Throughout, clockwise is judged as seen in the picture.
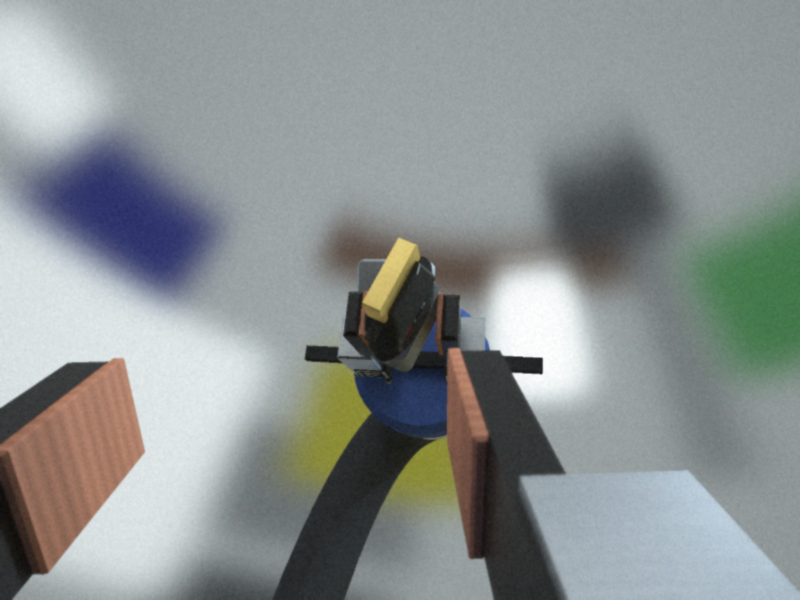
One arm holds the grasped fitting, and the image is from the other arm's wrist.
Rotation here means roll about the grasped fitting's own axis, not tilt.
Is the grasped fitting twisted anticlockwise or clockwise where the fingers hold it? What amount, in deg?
22.0 degrees clockwise
